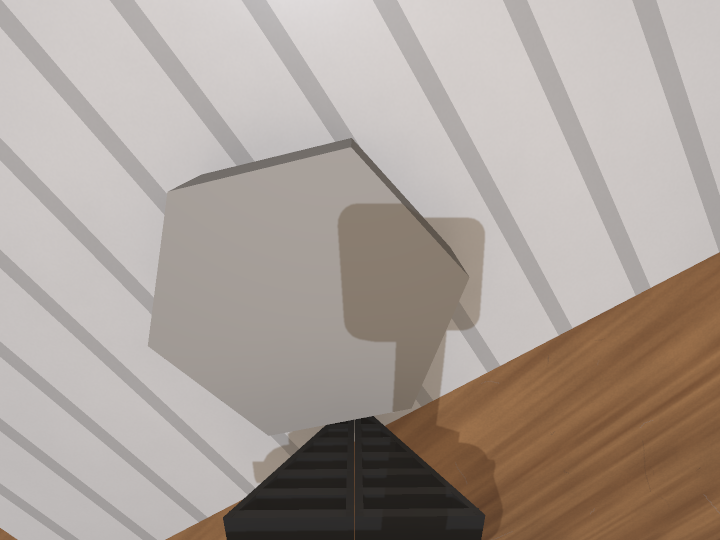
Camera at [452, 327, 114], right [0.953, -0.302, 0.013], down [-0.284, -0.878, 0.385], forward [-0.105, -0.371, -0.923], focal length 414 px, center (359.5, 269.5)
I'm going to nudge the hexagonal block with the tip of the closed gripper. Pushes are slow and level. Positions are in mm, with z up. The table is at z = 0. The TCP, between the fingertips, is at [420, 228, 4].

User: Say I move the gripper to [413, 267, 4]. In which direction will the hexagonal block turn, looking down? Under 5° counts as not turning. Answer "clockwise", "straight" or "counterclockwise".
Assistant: clockwise

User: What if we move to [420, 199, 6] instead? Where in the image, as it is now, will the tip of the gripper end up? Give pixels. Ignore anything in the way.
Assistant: [378, 489]

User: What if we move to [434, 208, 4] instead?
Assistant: [409, 458]
